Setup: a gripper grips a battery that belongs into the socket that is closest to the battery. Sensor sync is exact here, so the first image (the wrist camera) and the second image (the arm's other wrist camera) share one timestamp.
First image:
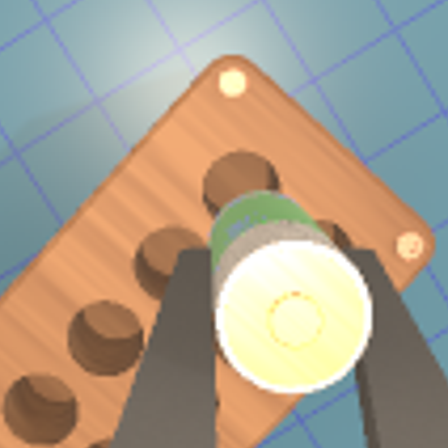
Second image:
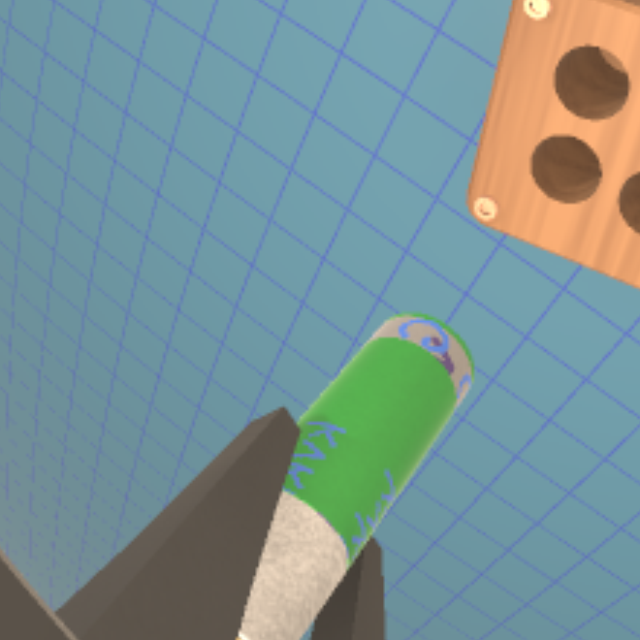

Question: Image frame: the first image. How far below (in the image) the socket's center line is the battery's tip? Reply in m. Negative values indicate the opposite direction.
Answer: 0.0011
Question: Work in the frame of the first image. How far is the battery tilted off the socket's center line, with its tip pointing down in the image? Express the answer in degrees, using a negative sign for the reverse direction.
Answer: 0.0
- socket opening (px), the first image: (241, 190)
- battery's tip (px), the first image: (262, 244)
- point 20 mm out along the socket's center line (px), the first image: (246, 201)
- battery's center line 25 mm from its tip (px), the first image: (275, 275)
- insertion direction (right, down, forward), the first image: [0.00, -0.12, 0.99]
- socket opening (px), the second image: (565, 169)
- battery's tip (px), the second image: (425, 356)
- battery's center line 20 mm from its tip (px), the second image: (353, 451)
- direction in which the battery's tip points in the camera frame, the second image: [0.39, -0.49, 0.78]
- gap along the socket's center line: 0.0670 m
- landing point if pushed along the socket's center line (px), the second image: (570, 168)
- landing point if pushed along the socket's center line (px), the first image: (241, 196)
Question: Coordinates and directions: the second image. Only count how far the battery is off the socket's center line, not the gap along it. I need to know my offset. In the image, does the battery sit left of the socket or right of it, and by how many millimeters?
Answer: Right of it, 1.0 mm
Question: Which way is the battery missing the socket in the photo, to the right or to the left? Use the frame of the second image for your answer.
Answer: It's missing it to the right.
